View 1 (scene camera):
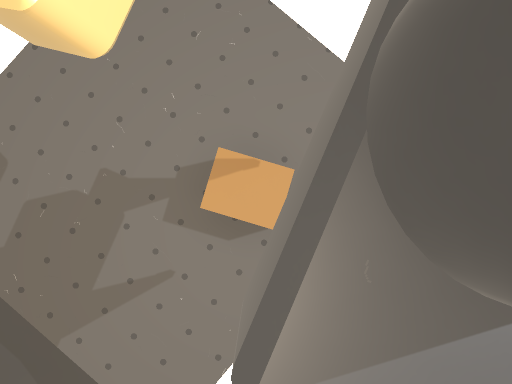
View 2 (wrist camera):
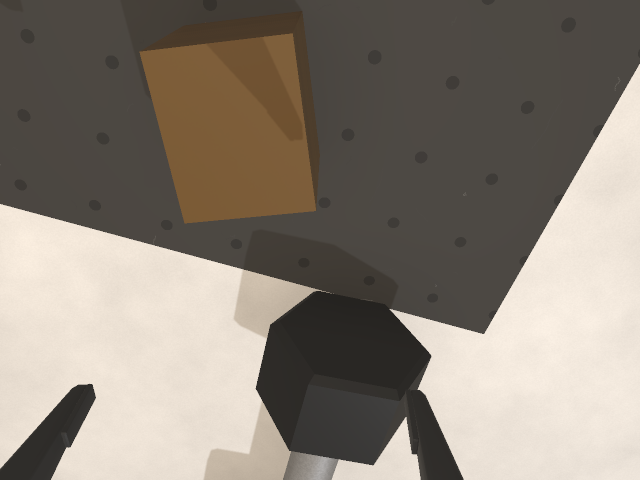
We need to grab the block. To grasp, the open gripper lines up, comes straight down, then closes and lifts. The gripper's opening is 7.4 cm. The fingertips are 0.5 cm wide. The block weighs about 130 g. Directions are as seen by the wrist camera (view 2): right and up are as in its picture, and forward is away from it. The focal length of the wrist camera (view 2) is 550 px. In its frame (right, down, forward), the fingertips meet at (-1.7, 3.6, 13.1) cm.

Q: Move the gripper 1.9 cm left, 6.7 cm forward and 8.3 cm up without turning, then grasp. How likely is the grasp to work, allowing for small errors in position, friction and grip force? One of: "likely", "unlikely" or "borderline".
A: likely
